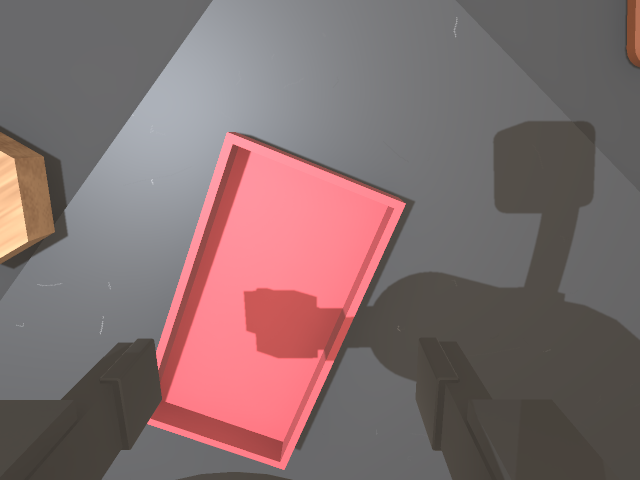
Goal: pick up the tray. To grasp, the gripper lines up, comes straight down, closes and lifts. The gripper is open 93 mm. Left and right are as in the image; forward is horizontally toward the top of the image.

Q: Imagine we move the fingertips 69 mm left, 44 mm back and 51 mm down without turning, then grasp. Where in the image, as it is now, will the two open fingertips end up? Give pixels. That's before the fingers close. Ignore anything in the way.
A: (75, 387) and (254, 387)

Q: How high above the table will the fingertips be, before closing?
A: 25 mm

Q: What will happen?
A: The fingers miss it, and close on air.
